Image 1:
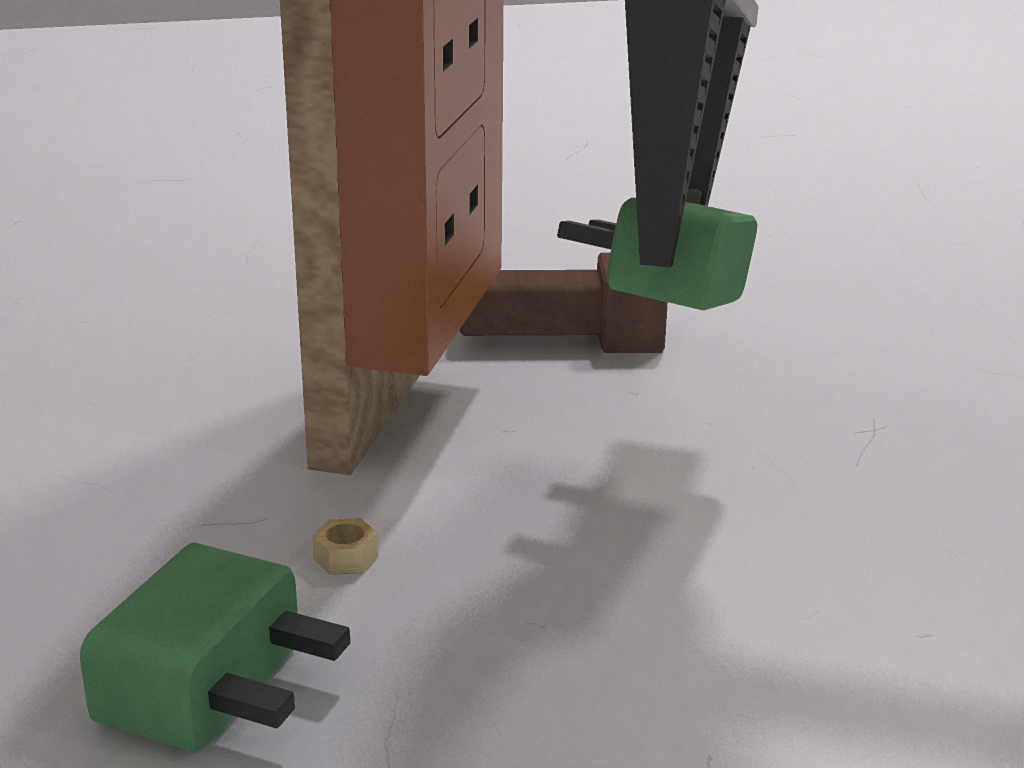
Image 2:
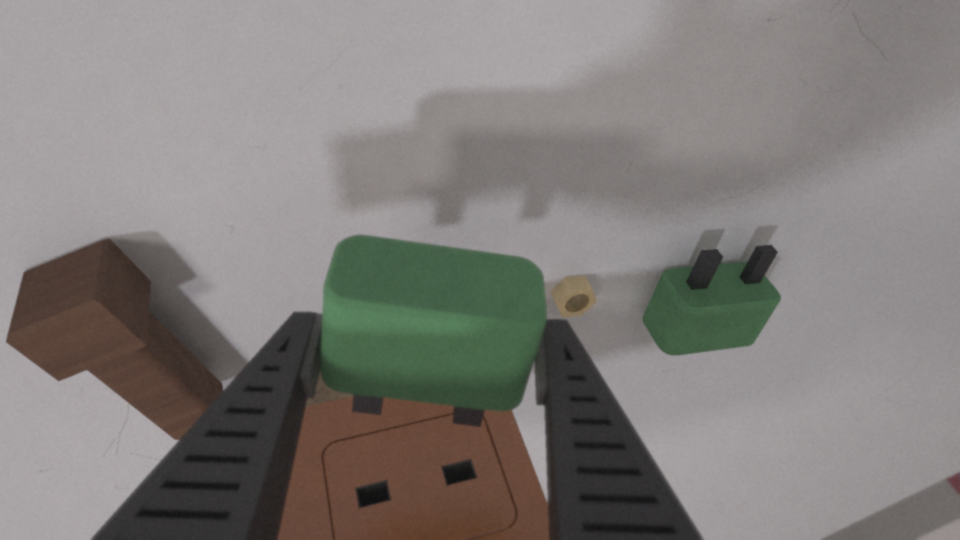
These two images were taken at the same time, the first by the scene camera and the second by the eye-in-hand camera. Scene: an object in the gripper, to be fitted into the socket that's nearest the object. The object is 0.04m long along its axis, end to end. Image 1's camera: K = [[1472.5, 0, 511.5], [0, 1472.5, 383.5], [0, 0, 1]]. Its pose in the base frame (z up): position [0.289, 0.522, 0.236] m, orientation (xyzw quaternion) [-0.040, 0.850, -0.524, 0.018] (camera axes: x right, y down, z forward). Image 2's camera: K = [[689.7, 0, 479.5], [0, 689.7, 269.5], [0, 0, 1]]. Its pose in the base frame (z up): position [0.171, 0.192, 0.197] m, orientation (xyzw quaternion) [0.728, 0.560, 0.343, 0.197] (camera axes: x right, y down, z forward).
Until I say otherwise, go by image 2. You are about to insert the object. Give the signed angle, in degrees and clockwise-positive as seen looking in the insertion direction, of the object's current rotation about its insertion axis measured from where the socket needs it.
+18°
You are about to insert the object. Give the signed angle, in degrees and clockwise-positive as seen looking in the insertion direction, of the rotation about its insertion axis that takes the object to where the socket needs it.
-18°
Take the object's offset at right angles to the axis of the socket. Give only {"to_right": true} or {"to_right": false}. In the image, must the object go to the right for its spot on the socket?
{"to_right": false}
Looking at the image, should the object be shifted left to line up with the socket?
Yes
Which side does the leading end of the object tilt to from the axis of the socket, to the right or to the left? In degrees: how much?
left, 9 degrees
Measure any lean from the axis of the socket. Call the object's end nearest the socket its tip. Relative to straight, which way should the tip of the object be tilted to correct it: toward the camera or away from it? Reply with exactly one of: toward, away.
away
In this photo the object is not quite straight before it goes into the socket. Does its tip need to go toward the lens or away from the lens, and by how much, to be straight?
Away from the lens, 5°
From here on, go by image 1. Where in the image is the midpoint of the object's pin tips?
(576, 227)
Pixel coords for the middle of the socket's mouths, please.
(461, 214)
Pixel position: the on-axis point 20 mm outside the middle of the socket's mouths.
(540, 221)
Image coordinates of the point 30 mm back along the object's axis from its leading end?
(694, 253)
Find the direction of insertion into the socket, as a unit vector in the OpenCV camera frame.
[-0.97, -0.12, 0.21]
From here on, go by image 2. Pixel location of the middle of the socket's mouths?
(416, 482)
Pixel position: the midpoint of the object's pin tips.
(417, 413)
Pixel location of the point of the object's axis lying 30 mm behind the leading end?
(433, 314)
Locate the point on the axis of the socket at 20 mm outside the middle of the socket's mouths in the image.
(412, 439)
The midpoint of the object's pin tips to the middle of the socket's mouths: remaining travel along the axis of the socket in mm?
29.6 mm
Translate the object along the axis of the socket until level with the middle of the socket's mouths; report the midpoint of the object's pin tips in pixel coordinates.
(423, 481)
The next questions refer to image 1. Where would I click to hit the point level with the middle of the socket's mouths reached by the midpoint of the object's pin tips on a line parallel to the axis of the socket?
(460, 216)
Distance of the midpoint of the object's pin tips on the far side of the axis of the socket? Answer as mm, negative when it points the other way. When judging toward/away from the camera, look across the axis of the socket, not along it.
-1.5
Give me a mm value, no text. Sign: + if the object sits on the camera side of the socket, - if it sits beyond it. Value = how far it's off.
1.5
